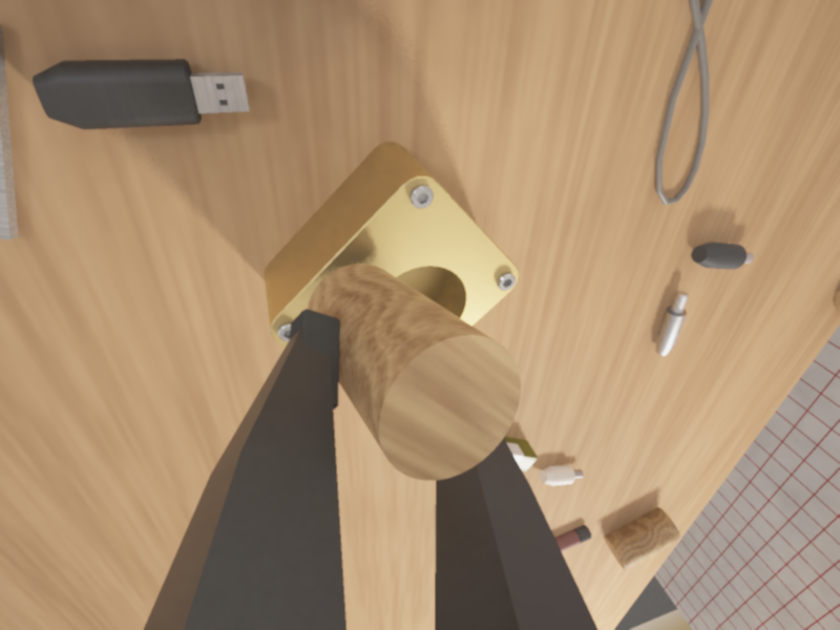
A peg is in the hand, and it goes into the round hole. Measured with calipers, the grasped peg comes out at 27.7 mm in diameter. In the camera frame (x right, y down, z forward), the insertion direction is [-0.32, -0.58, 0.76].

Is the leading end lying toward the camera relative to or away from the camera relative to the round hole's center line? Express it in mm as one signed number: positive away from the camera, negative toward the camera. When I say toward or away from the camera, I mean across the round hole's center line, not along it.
-15.2
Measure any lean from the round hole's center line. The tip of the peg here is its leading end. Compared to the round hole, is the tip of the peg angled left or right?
Left.
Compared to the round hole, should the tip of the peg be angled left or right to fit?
Right.
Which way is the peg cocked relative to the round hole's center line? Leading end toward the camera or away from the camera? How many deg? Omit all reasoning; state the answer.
away, 12°
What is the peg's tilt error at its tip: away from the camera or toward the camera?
The tip is off by 12° away from the camera.
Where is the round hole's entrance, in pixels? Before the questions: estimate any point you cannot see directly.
[421, 308]
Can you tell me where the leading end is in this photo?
[357, 314]
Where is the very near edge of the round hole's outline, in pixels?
[406, 271]
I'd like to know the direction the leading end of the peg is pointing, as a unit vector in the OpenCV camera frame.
[-0.43, -0.32, 0.85]
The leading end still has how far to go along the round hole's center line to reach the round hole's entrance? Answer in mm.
8.7 mm
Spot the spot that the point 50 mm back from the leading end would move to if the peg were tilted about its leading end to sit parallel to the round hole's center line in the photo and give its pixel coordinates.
[415, 468]
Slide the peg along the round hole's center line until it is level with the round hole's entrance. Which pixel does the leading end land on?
[351, 296]
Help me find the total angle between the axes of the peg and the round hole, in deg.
17°
